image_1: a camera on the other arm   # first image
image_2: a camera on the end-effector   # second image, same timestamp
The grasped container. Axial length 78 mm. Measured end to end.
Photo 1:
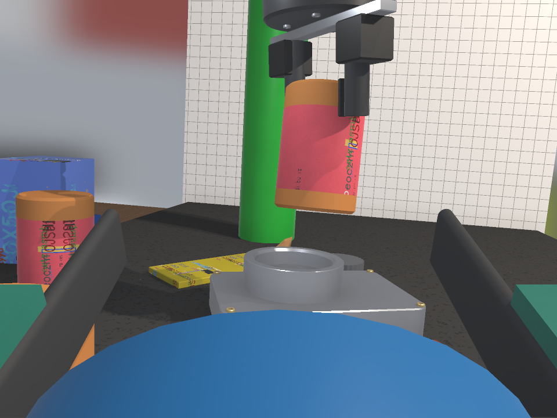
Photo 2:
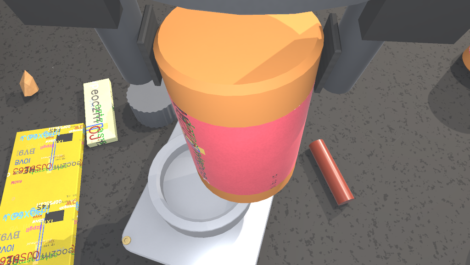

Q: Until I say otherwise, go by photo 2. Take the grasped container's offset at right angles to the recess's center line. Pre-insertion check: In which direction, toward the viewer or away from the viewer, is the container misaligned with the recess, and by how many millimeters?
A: Toward the viewer, 6 mm
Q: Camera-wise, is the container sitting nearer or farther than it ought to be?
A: nearer
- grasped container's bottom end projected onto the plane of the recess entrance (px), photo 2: (242, 181)
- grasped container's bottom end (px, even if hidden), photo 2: (245, 157)
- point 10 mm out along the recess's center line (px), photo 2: (200, 169)
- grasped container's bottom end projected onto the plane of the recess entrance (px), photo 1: (310, 267)
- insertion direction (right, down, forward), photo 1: [-0.06, 0.99, 0.14]
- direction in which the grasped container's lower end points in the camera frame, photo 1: [-0.10, 0.99, 0.02]
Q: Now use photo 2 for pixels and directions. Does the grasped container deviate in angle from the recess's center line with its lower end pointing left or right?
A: right
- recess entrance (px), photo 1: (293, 257)
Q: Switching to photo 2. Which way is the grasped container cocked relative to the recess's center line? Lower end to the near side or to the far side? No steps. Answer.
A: near side
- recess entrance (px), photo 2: (202, 175)
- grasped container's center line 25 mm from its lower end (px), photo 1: (318, 172)
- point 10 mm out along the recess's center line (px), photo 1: (294, 244)
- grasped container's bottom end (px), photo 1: (314, 210)
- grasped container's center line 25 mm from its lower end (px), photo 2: (243, 130)
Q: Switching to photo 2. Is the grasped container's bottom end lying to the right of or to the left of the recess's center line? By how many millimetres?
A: 26 mm right
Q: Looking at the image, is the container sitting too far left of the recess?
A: No
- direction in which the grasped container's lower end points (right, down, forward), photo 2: [0.06, 0.57, 0.82]
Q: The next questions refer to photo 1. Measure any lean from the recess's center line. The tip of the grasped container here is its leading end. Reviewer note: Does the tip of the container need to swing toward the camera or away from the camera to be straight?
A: The tip needs to swing 7° away from the camera.
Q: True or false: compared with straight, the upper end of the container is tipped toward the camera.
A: False
